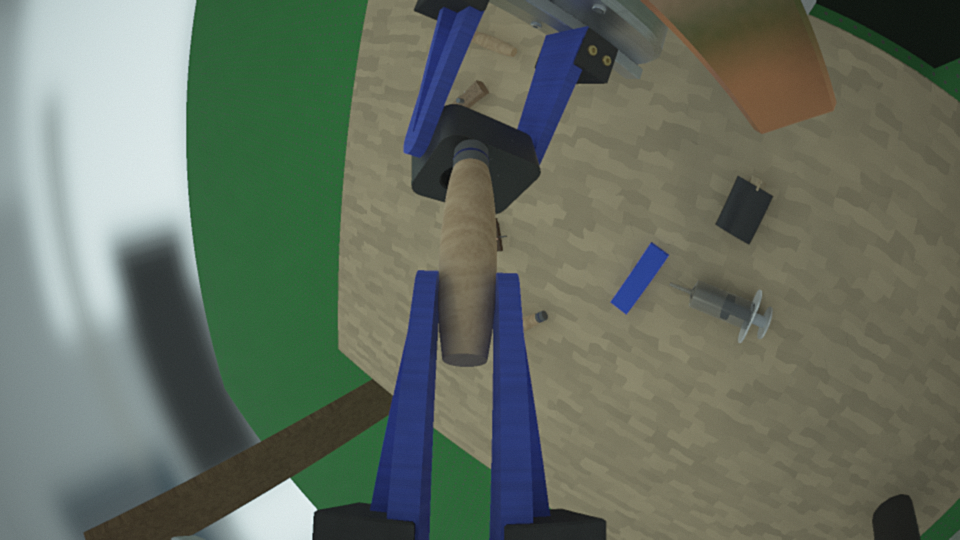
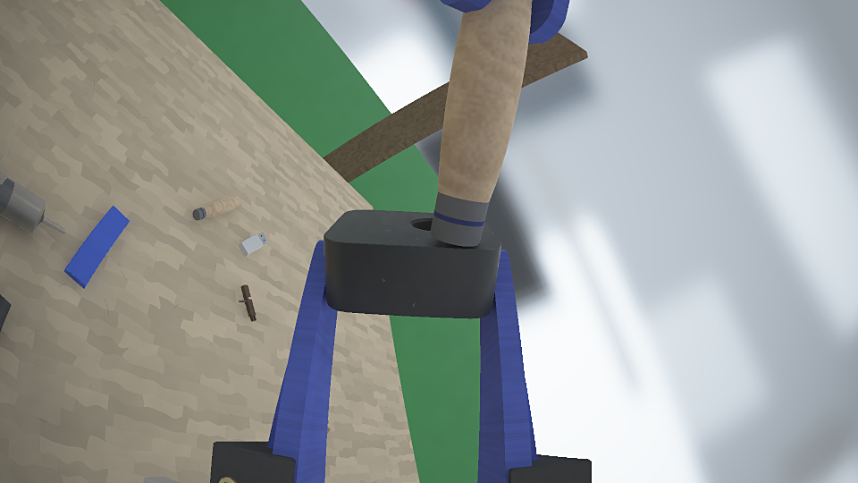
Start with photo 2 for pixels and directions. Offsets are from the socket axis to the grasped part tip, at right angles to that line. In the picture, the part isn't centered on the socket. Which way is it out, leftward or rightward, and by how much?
Rightward, 4.5 mm
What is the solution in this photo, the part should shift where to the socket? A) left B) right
A
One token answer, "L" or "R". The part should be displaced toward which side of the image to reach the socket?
L
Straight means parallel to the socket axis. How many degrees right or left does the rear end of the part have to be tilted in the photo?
7° left.
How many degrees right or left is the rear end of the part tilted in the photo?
7° right.
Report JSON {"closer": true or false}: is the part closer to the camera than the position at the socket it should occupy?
{"closer": true}
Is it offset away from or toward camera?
Toward
